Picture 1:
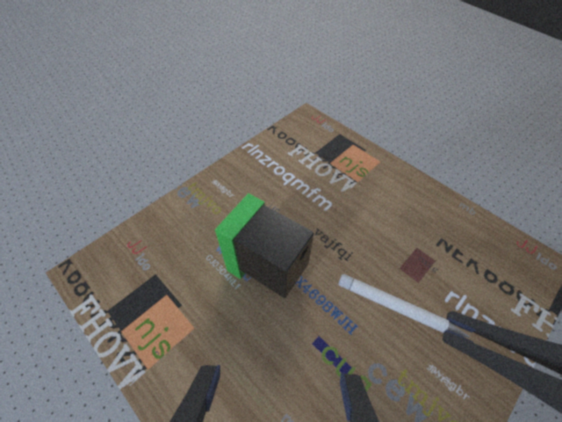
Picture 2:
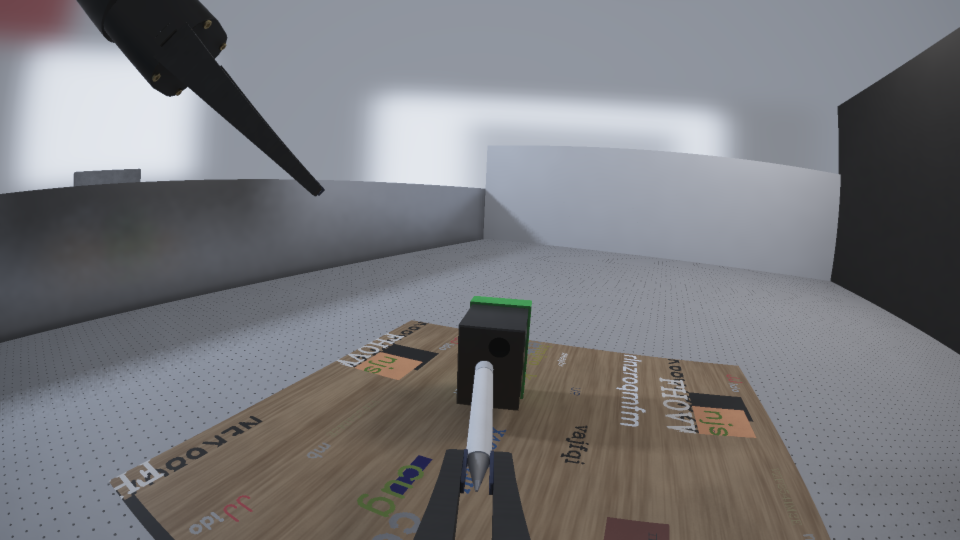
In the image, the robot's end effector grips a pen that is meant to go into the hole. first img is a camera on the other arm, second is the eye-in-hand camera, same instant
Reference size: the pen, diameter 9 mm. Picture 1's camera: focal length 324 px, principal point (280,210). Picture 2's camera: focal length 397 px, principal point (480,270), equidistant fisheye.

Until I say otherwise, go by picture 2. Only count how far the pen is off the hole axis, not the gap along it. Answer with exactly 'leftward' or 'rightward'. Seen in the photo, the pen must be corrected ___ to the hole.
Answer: rightward
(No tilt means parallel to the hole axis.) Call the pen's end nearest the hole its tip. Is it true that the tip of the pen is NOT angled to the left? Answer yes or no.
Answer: no
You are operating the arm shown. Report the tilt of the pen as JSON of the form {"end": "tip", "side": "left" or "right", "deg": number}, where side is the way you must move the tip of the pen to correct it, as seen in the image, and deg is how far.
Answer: {"end": "tip", "side": "right", "deg": 6.9}
